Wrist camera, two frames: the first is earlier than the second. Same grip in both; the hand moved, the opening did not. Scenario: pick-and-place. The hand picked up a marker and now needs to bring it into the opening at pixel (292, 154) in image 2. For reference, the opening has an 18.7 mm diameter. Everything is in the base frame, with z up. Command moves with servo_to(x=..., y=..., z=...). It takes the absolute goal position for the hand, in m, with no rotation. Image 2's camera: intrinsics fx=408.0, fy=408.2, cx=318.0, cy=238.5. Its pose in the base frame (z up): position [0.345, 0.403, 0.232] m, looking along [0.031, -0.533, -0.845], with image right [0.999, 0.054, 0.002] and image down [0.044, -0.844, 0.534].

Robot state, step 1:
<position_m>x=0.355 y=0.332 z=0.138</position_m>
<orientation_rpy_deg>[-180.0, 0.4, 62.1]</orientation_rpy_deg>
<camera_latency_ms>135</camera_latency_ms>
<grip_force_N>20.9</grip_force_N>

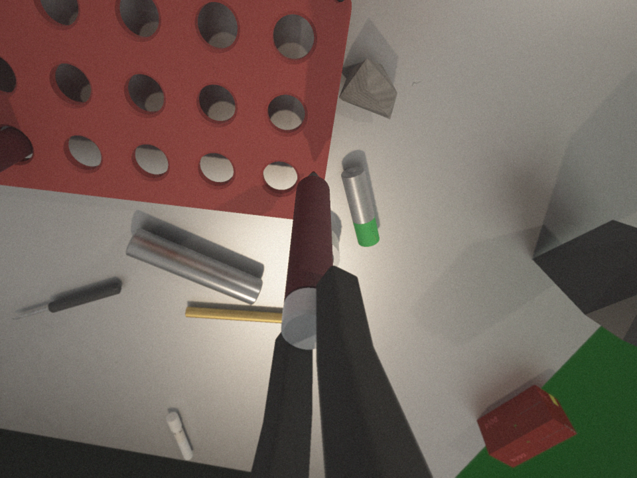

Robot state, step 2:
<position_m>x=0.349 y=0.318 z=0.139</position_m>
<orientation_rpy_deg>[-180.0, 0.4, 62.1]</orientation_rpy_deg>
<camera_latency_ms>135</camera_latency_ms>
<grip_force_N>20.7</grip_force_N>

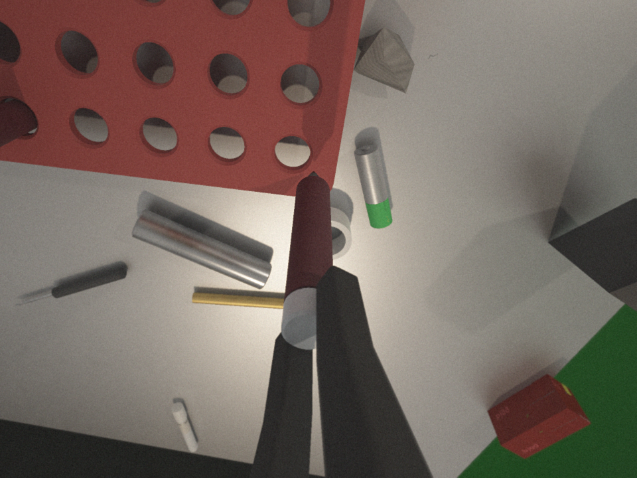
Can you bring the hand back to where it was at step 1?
servo_to(x=0.355, y=0.332, z=0.138)
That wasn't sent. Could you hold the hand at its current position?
servo_to(x=0.349, y=0.318, z=0.139)
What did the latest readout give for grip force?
20.7 N
